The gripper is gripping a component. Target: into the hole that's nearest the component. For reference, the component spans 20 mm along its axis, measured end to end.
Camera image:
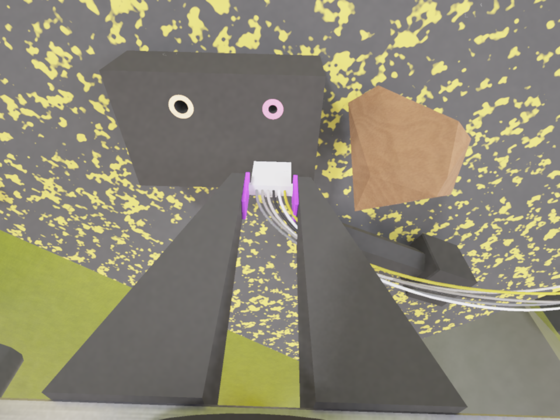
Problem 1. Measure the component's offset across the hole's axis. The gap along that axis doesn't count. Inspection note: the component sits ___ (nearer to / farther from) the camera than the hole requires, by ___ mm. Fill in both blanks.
Nearer to, 6.4 mm
